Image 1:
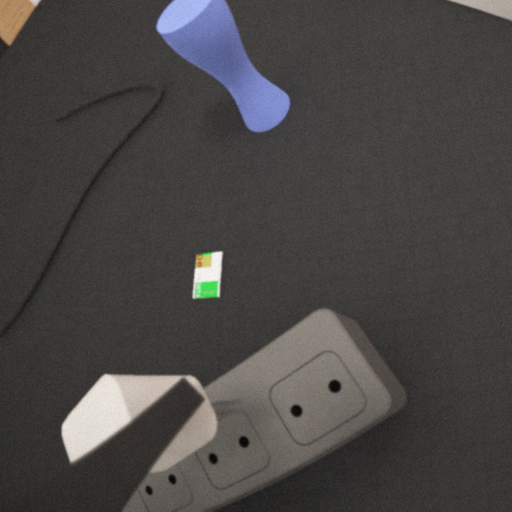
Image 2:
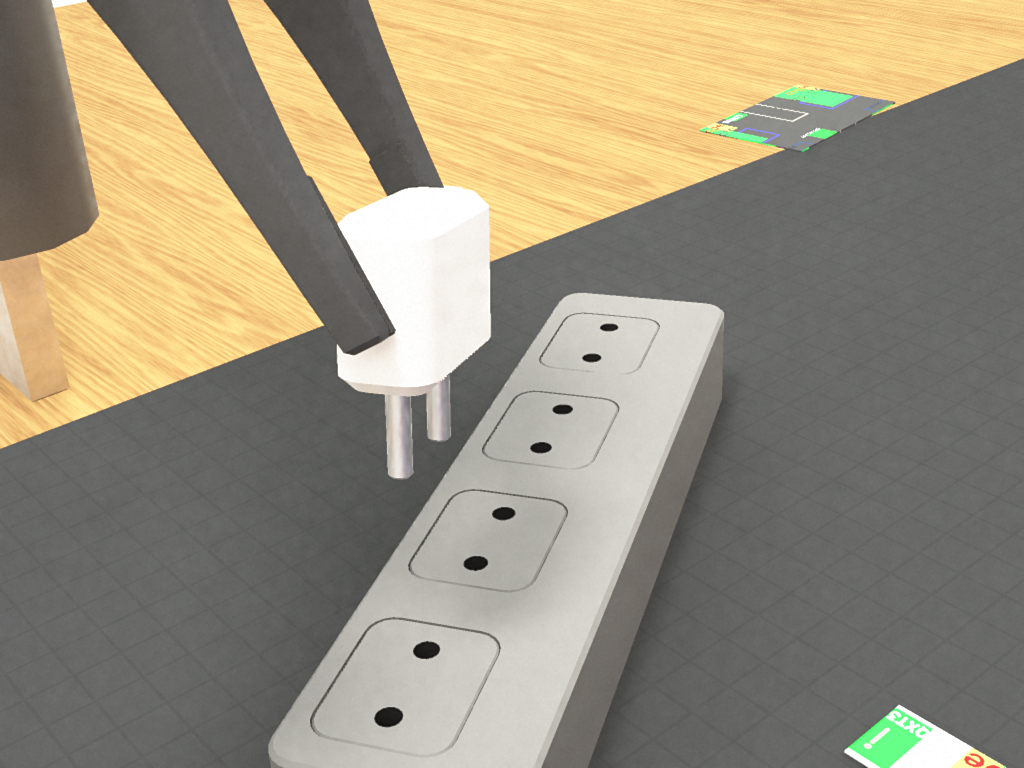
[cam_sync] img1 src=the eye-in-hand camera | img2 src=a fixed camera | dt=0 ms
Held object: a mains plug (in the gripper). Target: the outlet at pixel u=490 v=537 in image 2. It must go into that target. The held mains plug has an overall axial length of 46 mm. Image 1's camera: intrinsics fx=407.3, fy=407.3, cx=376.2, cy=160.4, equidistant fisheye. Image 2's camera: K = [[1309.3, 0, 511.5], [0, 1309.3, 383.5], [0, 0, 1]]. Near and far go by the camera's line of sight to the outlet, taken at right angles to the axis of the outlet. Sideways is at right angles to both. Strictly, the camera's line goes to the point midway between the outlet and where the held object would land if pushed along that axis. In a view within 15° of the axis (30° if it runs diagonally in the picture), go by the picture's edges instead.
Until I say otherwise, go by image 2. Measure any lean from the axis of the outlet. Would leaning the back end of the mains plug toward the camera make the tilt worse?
No

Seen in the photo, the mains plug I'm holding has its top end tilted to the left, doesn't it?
No

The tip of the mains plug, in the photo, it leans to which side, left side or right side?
left

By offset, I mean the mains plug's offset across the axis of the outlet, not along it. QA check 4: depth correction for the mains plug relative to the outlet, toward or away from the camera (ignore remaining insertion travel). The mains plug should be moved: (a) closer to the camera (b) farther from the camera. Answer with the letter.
b

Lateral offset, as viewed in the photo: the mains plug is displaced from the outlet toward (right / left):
Left
